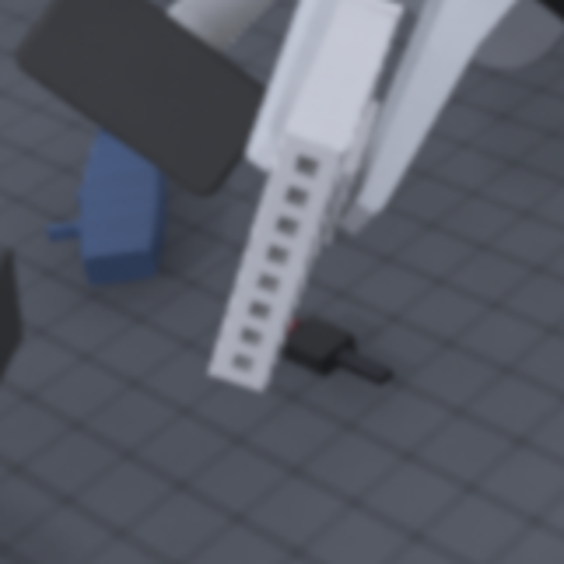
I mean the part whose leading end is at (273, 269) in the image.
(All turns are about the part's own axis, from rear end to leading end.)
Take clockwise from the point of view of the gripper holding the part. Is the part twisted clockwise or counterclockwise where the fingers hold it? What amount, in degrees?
clockwise, 19°
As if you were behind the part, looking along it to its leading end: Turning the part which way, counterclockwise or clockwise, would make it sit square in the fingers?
counterclockwise
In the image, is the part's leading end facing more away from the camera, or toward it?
toward
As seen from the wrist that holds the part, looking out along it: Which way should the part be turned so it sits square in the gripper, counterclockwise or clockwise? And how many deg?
counterclockwise, 19°
